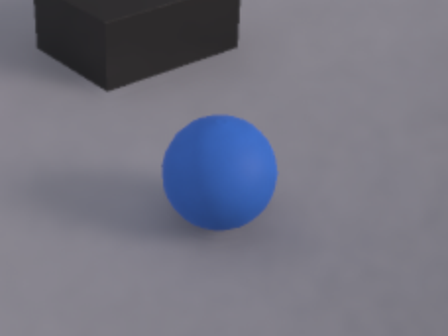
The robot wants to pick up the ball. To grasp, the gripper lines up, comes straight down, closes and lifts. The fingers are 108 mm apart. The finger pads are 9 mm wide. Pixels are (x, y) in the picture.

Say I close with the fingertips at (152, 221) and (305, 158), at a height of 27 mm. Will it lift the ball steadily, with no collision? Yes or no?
Yes
